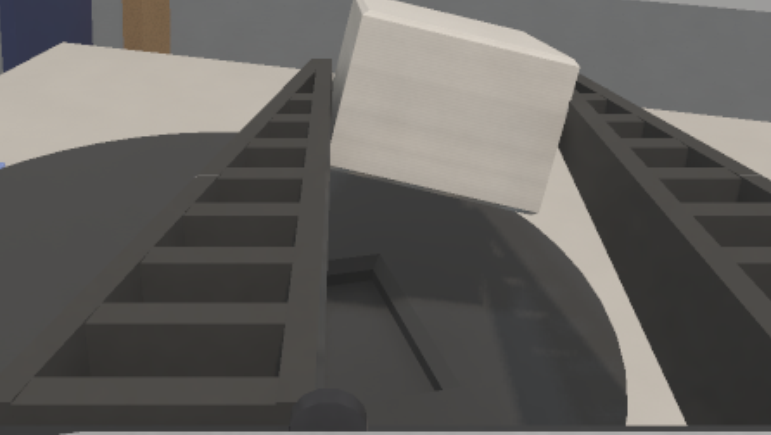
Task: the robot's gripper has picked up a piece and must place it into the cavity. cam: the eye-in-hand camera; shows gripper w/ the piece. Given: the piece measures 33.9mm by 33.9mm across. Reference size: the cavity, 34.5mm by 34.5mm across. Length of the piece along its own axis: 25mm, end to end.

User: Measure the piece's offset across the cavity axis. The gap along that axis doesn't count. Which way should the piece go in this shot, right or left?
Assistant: It should go left.
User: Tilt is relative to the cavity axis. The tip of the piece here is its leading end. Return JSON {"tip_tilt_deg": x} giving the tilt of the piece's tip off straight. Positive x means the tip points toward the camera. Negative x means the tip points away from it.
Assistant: {"tip_tilt_deg": 9.5}
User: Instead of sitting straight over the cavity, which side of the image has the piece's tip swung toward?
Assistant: Left
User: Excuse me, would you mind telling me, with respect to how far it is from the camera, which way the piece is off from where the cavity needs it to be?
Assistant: Too far from the camera
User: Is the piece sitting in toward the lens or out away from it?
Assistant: out
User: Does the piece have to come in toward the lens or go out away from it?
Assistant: in
